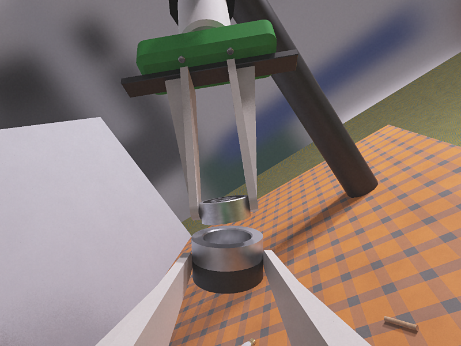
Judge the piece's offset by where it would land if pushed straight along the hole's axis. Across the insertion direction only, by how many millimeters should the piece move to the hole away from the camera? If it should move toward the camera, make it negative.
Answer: +6 mm

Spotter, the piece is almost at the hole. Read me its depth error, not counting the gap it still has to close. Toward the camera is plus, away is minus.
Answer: +6 mm

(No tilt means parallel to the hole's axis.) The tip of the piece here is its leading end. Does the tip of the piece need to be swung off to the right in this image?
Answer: No.

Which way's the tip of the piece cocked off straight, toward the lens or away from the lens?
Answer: Toward

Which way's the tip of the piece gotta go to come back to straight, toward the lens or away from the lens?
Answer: Away
